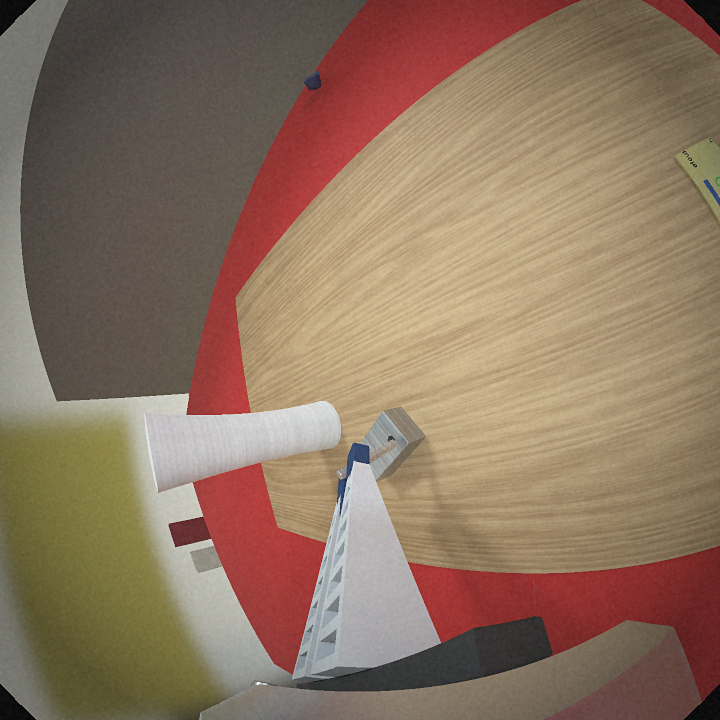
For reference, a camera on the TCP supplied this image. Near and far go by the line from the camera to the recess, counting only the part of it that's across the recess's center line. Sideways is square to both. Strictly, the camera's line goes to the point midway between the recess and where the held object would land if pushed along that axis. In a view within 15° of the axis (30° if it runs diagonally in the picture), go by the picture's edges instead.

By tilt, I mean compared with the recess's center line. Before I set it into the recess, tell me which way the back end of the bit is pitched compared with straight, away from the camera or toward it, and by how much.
Away from the camera by 12°

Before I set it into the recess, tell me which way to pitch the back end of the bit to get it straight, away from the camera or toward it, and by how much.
Toward the camera by 12°

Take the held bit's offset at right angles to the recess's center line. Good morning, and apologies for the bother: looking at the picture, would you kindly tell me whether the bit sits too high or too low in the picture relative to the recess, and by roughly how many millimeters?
Too low, by 2 mm

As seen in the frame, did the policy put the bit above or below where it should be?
Below

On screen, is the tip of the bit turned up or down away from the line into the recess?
up

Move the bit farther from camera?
Yes
